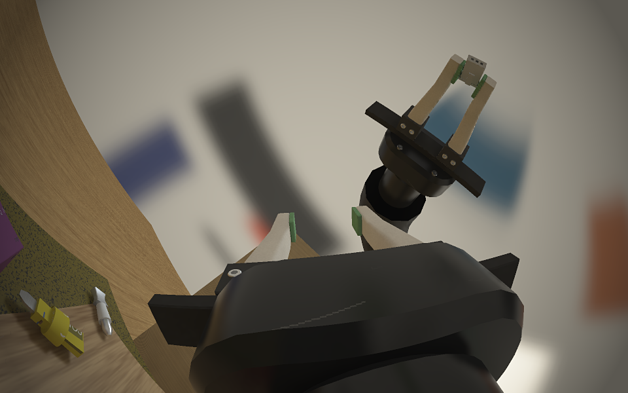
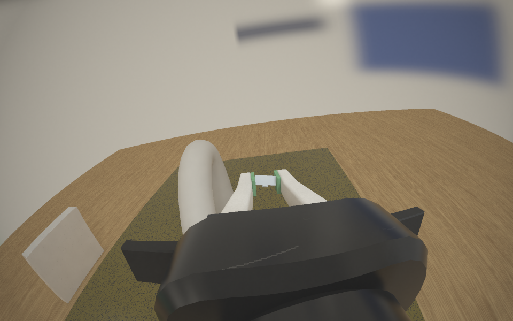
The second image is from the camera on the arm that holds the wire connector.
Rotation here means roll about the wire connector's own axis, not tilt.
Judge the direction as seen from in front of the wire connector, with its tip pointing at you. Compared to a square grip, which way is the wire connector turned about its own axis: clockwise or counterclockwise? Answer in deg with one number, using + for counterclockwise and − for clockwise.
9

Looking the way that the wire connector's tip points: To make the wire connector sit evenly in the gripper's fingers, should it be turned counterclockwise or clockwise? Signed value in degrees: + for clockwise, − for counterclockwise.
-9
